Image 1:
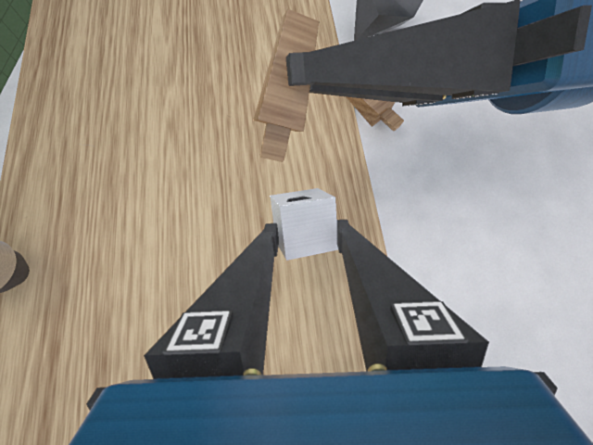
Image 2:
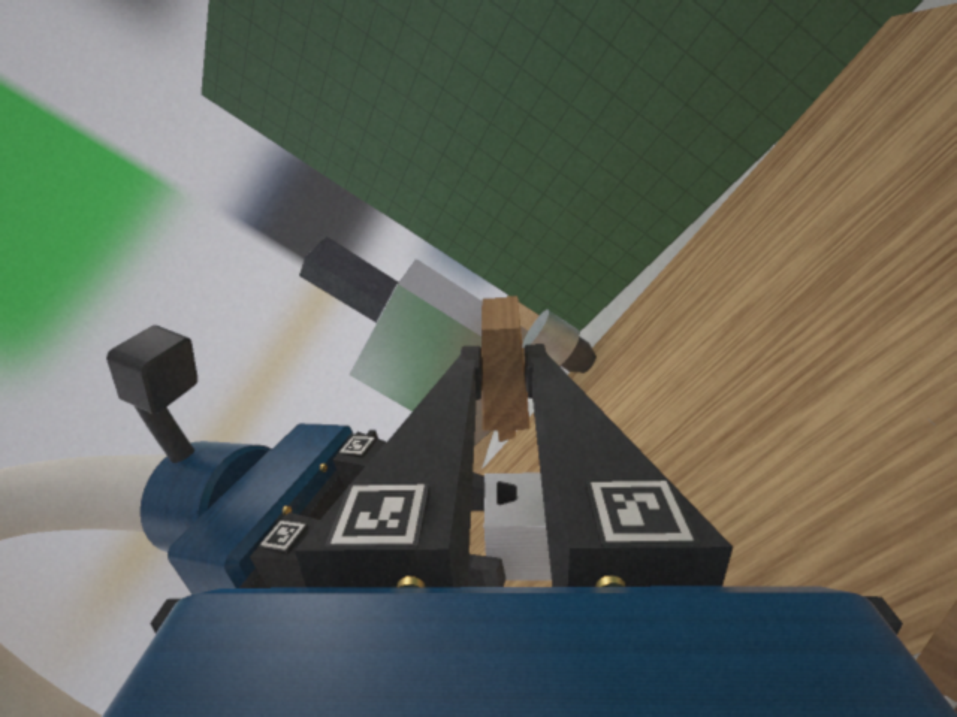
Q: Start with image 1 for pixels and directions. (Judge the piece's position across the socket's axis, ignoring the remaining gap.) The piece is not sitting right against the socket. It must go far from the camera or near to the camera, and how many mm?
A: Far from the camera, by 2.0 mm.
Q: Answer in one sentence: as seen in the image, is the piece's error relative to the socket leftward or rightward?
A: Its error is leftward.
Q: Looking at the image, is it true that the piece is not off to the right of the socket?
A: Yes
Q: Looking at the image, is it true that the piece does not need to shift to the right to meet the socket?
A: No
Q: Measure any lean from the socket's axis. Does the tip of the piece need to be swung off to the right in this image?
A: Yes.
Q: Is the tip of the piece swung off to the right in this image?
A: No.
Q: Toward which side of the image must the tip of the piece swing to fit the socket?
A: Right
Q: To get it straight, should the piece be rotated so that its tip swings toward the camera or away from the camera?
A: Away from the camera
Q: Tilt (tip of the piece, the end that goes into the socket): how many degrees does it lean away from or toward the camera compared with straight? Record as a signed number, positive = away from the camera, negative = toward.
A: -3°
